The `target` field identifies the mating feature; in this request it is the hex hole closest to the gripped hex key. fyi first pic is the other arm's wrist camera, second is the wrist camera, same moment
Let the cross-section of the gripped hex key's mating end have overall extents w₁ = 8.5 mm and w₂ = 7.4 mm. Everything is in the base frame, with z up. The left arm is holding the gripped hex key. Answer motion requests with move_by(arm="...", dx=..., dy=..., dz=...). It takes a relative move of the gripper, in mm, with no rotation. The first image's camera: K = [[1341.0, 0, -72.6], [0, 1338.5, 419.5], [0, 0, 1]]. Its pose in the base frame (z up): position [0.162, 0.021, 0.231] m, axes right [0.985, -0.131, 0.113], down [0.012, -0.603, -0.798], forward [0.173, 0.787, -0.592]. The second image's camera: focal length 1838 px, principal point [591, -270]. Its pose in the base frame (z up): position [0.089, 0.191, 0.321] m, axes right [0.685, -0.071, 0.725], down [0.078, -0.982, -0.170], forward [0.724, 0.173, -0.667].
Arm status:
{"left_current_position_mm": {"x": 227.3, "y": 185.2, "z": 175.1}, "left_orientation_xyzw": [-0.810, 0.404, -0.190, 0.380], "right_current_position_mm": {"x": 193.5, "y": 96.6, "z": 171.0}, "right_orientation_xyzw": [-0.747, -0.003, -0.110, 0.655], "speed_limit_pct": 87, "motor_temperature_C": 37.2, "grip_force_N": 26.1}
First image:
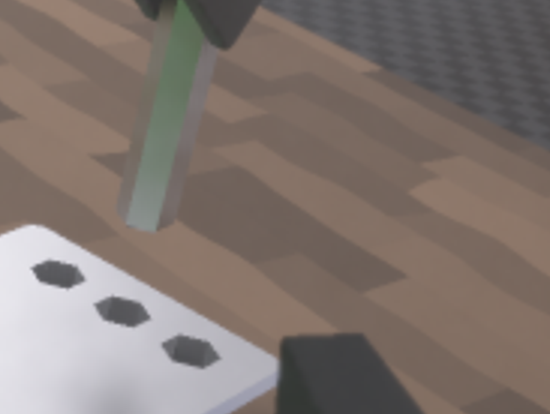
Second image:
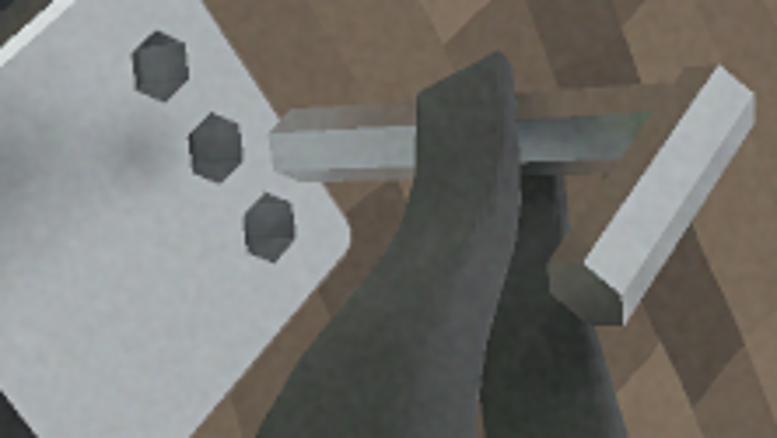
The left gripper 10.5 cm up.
move_by(arm="left", dx=0.0, dy=0.0, dz=105.0)
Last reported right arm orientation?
[-0.747, -0.003, -0.110, 0.655]
